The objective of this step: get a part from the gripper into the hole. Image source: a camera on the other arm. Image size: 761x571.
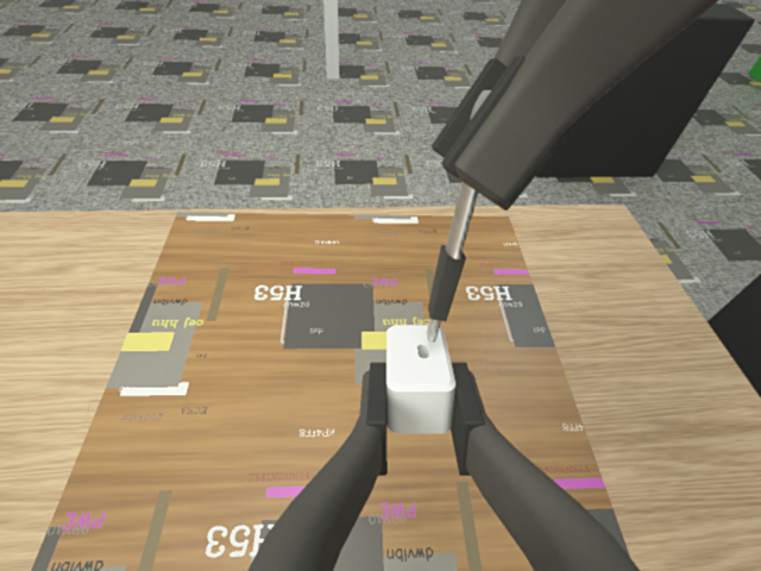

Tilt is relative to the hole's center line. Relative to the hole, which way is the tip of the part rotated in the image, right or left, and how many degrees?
Left, 10 degrees

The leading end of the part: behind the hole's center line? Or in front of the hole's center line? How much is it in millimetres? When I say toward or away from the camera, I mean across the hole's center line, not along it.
0 mm

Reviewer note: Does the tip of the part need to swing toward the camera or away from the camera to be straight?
The tip needs to swing 5° away from the camera.

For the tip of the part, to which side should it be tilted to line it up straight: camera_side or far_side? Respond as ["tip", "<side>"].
["tip", "far_side"]

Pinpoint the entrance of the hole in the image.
[423, 350]

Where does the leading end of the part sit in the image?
[430, 336]

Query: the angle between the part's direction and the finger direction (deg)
23 degrees

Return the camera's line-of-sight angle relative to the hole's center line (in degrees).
54 degrees

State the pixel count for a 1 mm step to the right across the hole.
3.6

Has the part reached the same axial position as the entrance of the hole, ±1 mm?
No

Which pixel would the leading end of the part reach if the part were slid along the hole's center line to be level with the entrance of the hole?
[430, 351]
